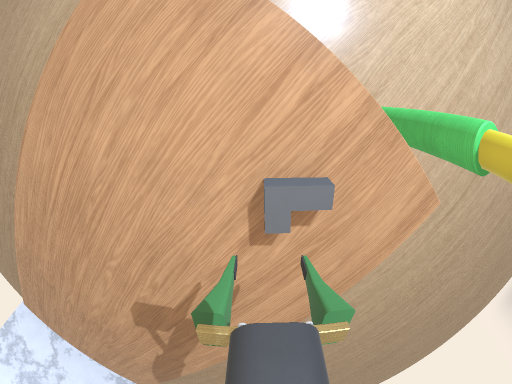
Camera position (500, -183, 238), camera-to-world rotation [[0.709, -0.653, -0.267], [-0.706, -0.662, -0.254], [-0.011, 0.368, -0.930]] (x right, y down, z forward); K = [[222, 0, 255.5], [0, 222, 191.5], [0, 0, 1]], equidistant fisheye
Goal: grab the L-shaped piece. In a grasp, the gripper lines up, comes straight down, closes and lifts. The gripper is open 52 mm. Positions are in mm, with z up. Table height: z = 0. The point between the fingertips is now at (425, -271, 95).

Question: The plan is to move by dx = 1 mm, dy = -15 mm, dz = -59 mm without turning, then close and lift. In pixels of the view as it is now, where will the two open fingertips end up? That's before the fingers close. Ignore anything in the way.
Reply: (253, 231) and (301, 231)

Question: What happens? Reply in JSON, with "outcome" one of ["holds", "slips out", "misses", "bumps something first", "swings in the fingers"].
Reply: {"outcome": "misses"}

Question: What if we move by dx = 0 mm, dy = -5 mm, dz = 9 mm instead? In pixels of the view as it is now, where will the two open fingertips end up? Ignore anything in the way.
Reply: (241, 270) and (306, 269)

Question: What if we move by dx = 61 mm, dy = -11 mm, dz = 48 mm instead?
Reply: (318, 263) and (394, 256)
